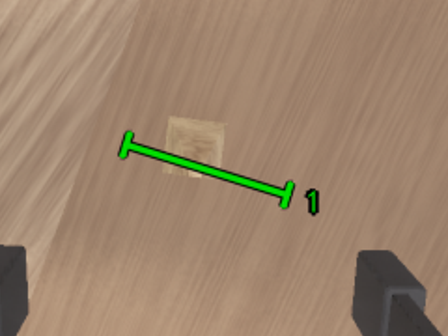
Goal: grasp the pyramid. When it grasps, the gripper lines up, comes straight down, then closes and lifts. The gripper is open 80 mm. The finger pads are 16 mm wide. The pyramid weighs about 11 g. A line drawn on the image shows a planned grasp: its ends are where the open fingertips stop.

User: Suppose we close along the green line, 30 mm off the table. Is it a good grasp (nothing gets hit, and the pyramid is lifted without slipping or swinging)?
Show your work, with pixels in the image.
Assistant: Open fingertips: [126, 144] and [287, 194]
Way in: clear.
The fingers overlap it by 18 mm from their tips.
Width at the pads: 15 mm
Once gripped, the pads press on it about 15° from head-on.
Weight: about 11 g
Center of mass: [194, 154], 1 mm horizontally from the middle of where it's gripped
The pads can hold that.
Answer: Yes
